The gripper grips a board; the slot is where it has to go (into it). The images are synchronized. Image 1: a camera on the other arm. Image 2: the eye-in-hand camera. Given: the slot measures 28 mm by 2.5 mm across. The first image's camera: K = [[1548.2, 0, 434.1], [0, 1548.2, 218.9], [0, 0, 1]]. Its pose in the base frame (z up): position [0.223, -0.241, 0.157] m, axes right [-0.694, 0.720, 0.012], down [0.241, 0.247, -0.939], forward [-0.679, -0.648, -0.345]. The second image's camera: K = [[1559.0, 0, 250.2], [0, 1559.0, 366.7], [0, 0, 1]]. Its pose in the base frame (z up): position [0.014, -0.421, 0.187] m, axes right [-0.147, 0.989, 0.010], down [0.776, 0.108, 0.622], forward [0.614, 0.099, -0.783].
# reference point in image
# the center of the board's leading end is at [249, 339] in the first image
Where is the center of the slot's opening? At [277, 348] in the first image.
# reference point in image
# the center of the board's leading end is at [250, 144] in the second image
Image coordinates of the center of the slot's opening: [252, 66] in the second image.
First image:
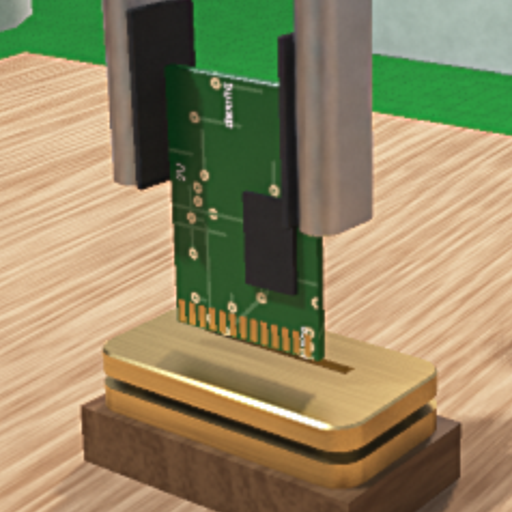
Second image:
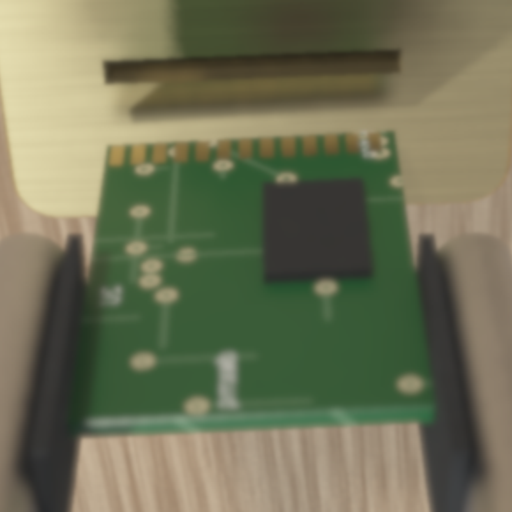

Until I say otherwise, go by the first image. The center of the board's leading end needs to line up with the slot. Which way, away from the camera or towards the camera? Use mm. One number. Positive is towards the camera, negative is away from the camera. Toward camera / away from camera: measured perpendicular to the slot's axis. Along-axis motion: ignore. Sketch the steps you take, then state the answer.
The first image: leading end at [249, 339], slot at [277, 348]
The second image: leading end at [250, 144], slot at [252, 66]
Let g be the gap along the axis, d the offset away from the first image's camera, and s the offset to the right in the first image
s ≈ -4.2 mm
In the first image it looks 1.5 mm out along the axis: 0.91 g + 0.42 d = 1.5
In the second image it looks 7.1 mm out along the axis: 0.46 g - 0.67 d - 0.58 s = 7.1
Solving: g = 3.7 mm, d = -4.4 mm
So: -4.4
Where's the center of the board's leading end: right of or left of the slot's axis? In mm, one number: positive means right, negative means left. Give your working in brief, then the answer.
Leading end at [249, 339], slot at [277, 348]
Gap along the axis ≈ 3.7 mm
Pushed straight in, it lands at [250, 362]
Its miss has a component of 27.7 px left
Scale that way ≈ 6.54 px/mm
Offset = 27.7 / 6.54 = 4.2 mm
So: -4.2
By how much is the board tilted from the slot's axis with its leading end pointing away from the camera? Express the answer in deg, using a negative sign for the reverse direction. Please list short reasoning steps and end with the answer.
Leading end at [249, 339]
30 mm back along its center line: [242, 150]
If it were straight, that would be at [243, 151]
The difference has a component of 0.8 px away from the camera
At about 2.09 px/mm, that's 0.8 / 2.09 = 0.4 mm
Its back end leans asin(0.4 / 30) = 1° that way, so its leading end points towards the camera
So: -1
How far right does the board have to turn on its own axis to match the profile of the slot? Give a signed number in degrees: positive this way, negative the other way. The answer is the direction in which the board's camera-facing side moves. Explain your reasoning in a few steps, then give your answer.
Across its leading end, its midline runs from [181, 320] to [321, 360]
Matched to the slot, that would run from [182, 320] to [320, 361]
So it's rolled about 1° right
So: -1
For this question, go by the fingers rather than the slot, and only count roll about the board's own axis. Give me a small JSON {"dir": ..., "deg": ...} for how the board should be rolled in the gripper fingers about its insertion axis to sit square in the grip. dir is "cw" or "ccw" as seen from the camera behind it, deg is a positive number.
{"dir": "cw", "deg": 3}
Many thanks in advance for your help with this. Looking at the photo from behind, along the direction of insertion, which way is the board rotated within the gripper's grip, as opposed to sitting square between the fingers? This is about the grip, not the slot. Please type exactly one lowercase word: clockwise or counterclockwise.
counterclockwise
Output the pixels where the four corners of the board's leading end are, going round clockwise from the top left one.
[177, 322], [184, 319], [325, 358], [318, 362]
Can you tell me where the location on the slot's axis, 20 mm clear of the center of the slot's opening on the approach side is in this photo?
[274, 228]
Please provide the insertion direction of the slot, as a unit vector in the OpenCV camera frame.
[-0.01, 0.94, 0.34]
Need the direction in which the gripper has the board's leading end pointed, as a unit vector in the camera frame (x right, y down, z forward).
[-0.01, 0.94, 0.33]
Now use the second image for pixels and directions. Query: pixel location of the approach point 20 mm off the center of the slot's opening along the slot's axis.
[254, 179]
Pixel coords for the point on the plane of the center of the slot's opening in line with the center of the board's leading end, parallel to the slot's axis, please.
[250, 124]
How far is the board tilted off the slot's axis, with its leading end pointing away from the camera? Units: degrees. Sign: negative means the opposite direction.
0
